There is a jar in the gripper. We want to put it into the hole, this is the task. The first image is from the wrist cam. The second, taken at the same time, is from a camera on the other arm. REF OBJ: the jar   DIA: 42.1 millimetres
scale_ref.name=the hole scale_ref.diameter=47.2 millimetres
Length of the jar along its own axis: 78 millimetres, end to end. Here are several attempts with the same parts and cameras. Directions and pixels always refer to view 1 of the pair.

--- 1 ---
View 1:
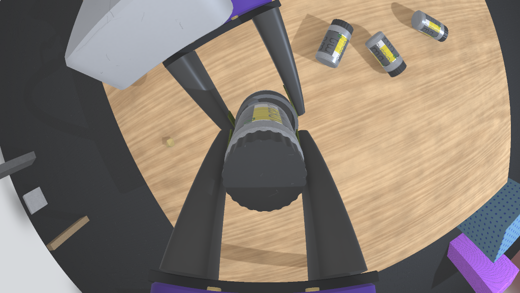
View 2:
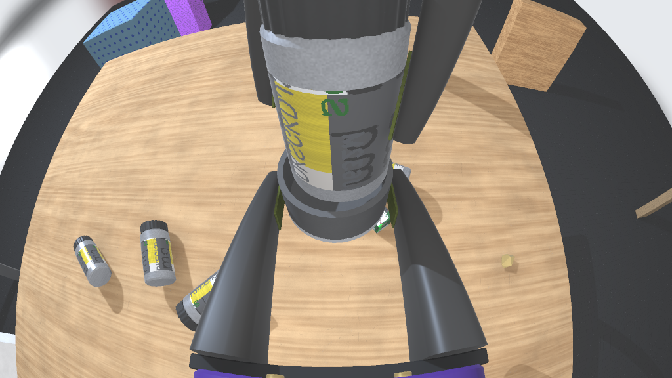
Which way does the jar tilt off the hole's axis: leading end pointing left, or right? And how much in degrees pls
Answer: 0°

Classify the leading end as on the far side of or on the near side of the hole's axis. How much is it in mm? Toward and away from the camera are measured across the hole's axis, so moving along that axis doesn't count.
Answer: 0 mm
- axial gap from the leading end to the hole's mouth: 3 mm

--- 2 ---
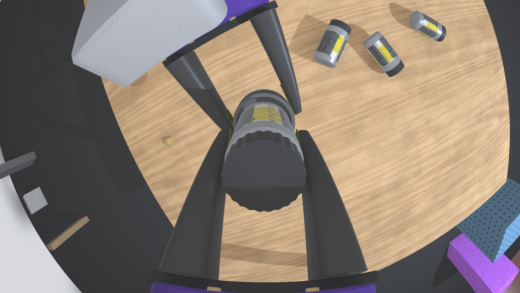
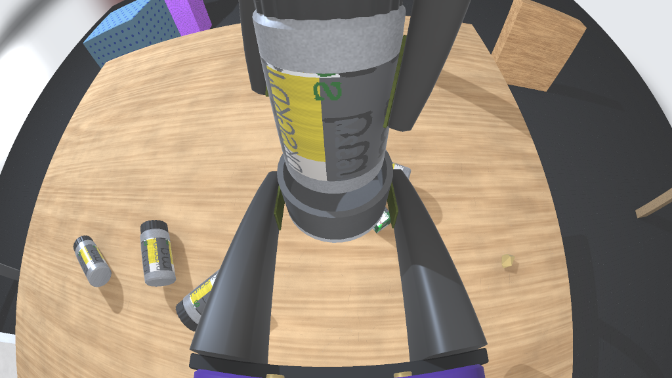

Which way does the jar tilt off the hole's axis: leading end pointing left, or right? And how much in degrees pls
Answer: 0°

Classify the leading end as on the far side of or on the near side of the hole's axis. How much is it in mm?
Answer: 0 mm
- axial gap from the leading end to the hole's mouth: 7 mm

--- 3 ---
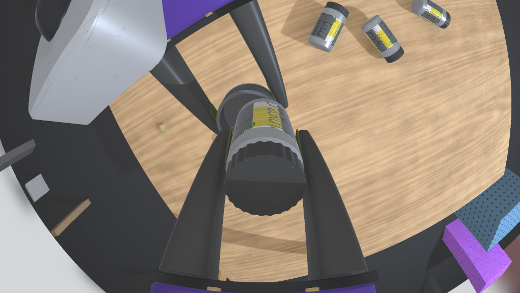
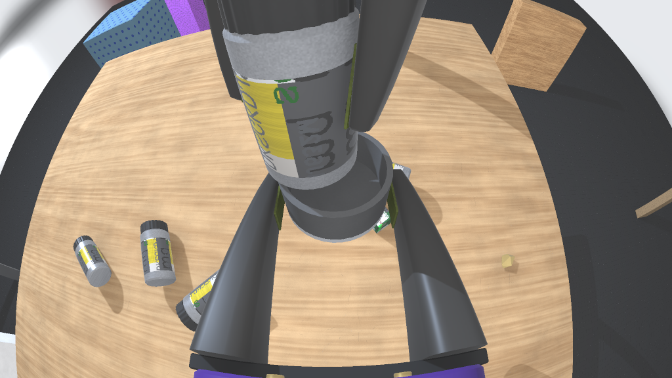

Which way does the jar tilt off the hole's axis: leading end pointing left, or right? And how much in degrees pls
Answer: 1° left
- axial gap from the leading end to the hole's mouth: 2 mm

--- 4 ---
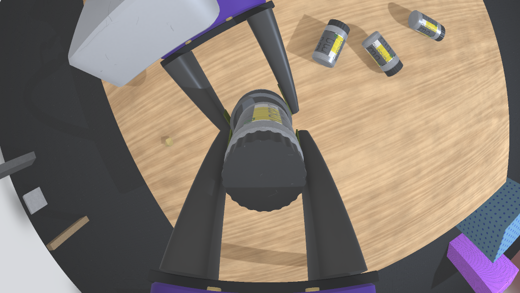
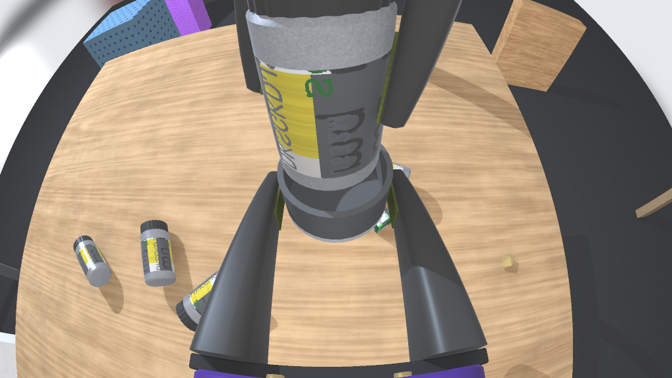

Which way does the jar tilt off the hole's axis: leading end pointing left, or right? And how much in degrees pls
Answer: 0°

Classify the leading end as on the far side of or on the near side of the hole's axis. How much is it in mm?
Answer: 0 mm
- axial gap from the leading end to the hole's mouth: 8 mm
